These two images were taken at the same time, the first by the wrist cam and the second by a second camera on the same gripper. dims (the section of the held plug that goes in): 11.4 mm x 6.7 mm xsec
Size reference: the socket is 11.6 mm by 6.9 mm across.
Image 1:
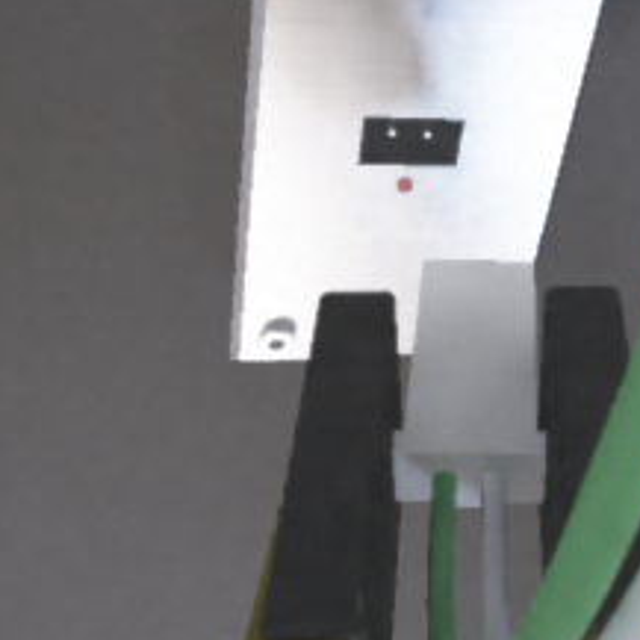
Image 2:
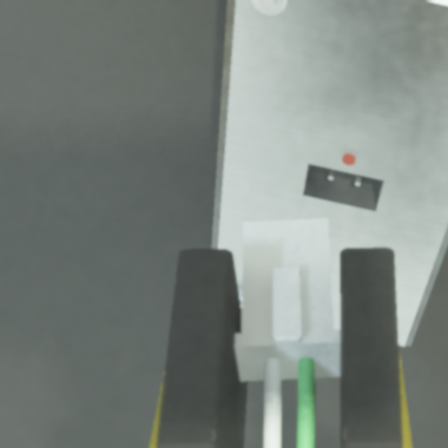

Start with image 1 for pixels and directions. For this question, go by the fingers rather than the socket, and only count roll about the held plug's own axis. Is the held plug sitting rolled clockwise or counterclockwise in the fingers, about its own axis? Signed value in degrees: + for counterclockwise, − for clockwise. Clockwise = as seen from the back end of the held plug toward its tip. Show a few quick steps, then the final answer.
Across its tip, its midline runs from (424, 279) to (533, 281)
Square in the fingers, that would run from (424, 279) to (533, 281)
So it's rolled about 0°
Final answer: 0

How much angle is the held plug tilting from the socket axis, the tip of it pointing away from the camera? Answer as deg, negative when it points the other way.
0

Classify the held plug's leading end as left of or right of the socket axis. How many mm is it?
Right, 4.3 mm

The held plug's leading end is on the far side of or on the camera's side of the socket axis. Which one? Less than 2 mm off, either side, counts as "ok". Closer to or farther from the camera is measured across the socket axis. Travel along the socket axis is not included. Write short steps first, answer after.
Image 1: tip at (478, 280), socket at (411, 142)
Image 2: tip at (287, 235), socket at (342, 188)
Let g be the gap along the axis, d the offset away from image 1's camera, and s the offset to the right in image 1
s ≈ 4.3 mm
In image 1 it looks 15.4 mm out along the axis: 0.63 g + 0.78 d - 0.02 s = 15.4
In image 2 it looks 8.0 mm out along the axis: 0.72 g - 0.67 d + 0.2 s = 8.0
Solving: g = 16.2 mm, d = 6.8 mm
Final answer: Far side

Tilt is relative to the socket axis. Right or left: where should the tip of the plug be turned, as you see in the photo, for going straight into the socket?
left

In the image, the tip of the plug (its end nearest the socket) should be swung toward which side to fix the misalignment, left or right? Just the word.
left

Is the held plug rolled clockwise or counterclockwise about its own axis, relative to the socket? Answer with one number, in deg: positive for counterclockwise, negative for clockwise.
10
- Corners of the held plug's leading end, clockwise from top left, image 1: (423, 257), (534, 258), (532, 302), (425, 301)
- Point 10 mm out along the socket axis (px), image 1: (421, 201)
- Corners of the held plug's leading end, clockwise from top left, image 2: (243, 220), (327, 216), (329, 250), (248, 254)
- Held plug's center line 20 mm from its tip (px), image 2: (289, 350)
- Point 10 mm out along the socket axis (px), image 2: (332, 236)
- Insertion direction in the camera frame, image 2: [0.16, -0.81, 0.56]
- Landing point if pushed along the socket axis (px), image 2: (307, 154)
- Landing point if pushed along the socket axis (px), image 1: (456, 178)

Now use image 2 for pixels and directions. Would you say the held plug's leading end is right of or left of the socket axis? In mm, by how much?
Left, 6.2 mm

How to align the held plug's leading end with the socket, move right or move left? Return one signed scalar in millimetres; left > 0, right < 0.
-6.2

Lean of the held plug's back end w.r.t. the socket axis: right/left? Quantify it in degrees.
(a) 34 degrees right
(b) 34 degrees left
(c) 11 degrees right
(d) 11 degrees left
c
